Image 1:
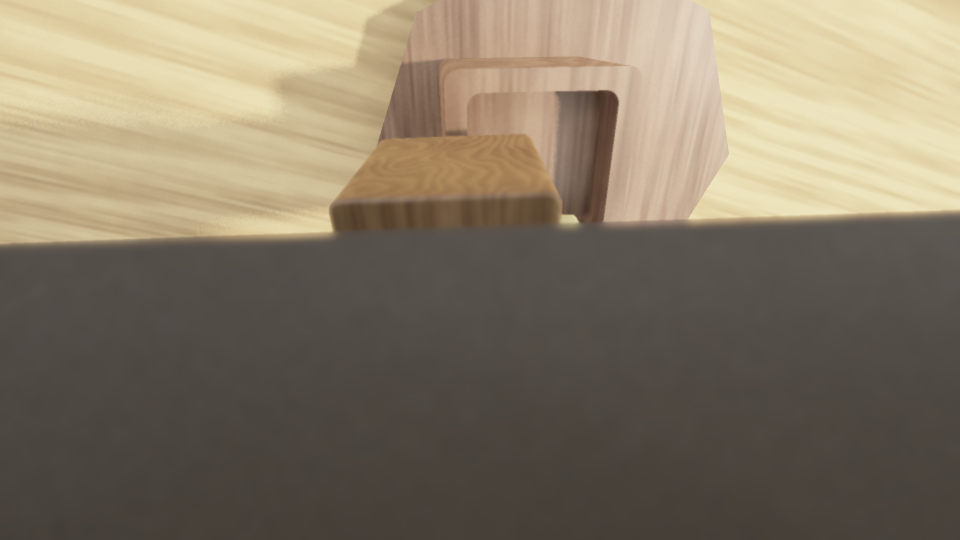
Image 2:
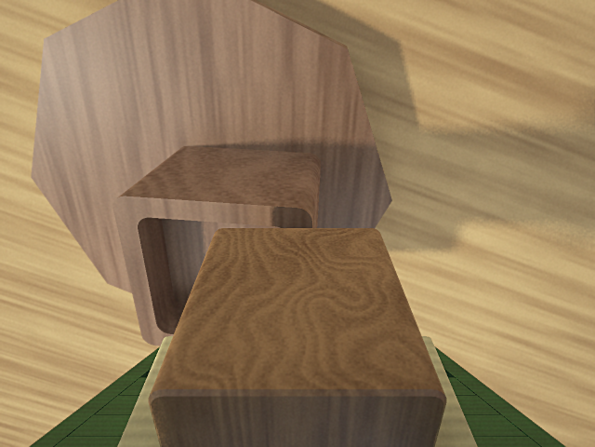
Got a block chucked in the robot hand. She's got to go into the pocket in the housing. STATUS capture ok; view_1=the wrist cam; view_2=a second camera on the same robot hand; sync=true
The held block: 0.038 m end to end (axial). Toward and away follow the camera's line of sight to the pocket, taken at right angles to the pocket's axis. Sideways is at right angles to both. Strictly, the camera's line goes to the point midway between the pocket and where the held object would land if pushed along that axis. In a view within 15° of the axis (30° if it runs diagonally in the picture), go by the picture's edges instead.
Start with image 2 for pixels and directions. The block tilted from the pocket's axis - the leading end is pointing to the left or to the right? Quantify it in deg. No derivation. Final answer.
Left, 5°
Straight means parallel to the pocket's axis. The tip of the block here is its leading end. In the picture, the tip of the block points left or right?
left
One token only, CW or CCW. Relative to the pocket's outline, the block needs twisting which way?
CW
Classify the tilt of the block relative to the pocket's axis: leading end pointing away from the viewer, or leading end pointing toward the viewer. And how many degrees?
Away, 2°
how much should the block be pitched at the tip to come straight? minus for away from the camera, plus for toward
+2°
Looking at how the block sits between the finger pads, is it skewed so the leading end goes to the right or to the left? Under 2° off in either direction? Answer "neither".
neither
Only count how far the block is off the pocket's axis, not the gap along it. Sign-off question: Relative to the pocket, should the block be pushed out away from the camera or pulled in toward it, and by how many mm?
Out away from the camera, 12 mm
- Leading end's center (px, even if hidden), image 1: (459, 209)
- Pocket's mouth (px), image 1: (540, 169)
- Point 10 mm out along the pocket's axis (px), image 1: (550, 181)
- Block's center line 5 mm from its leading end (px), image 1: (458, 217)
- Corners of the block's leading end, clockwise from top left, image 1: (379, 141), (530, 135), (527, 267), (398, 272)
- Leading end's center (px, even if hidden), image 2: (297, 294)
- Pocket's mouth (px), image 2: (217, 285)
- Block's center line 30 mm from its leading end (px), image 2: (297, 423)
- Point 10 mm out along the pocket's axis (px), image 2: (204, 312)
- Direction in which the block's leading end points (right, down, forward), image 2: [0.00, -0.46, 0.89]
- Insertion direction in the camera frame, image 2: [0.10, -0.46, 0.88]
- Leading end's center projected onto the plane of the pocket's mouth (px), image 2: (301, 272)
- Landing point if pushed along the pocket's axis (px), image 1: (456, 196)
